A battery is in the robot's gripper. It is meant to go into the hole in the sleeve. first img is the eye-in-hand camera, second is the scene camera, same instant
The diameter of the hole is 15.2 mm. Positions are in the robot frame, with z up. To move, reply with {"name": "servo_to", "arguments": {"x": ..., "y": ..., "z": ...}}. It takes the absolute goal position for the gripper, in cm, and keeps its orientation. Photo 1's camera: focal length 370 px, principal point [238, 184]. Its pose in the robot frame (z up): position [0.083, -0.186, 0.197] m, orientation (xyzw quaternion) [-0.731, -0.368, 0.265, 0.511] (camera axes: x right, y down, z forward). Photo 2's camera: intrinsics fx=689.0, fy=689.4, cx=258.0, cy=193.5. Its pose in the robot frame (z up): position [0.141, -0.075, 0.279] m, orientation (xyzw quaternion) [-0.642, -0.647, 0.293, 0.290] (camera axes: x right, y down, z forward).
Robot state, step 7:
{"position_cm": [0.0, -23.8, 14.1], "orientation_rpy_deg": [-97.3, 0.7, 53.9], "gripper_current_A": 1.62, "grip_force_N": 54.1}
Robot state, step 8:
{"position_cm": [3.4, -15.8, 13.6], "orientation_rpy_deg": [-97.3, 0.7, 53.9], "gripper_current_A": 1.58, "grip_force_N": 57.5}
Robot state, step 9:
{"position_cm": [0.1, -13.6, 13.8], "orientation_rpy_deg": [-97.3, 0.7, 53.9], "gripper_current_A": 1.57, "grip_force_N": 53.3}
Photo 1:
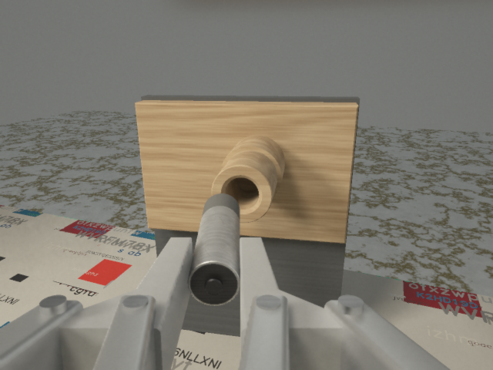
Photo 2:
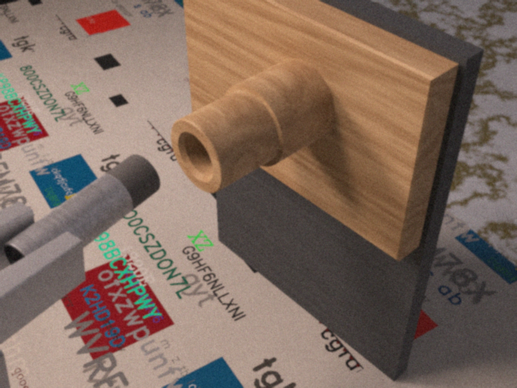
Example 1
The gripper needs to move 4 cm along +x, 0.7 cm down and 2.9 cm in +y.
{"name": "servo_to", "arguments": {"x": 4.1, "y": -10.7, "z": 13.1}}
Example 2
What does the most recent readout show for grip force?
53.3 N
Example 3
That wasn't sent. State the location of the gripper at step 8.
[3.4, -15.8, 13.6]
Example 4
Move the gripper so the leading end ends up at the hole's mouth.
{"name": "servo_to", "arguments": {"x": -0.7, "y": -12.0, "z": 13.8}}
